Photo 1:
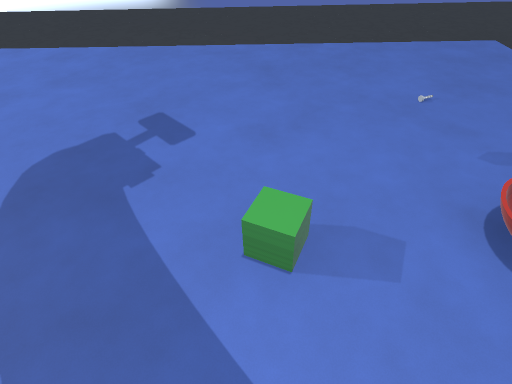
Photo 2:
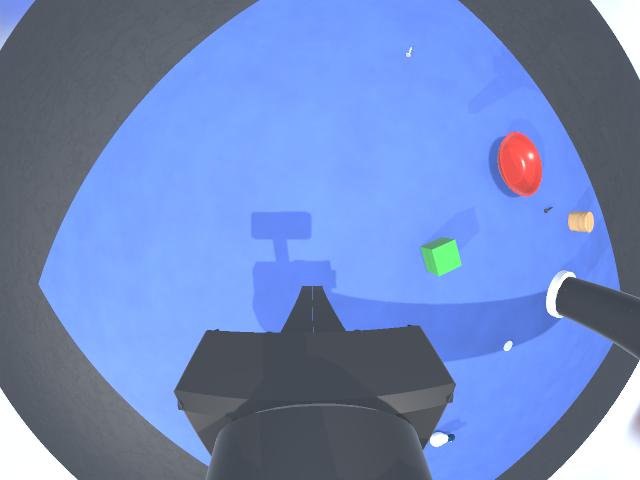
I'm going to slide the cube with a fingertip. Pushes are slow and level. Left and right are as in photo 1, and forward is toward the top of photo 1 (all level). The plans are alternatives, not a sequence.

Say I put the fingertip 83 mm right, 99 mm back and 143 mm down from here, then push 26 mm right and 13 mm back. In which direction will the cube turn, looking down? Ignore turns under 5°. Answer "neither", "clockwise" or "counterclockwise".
neither

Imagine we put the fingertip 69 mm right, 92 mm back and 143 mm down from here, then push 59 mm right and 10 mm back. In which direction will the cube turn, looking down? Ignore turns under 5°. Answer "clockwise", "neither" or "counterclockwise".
clockwise

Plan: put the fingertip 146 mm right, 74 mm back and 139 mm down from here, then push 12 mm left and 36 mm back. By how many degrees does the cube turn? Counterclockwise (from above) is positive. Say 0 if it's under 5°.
-25

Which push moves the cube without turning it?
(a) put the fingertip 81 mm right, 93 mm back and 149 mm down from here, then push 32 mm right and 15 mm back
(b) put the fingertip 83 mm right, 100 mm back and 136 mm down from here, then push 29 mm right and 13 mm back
(b)

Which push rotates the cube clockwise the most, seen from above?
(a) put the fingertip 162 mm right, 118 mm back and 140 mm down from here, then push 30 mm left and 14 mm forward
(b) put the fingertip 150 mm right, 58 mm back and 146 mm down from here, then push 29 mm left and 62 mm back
(b)
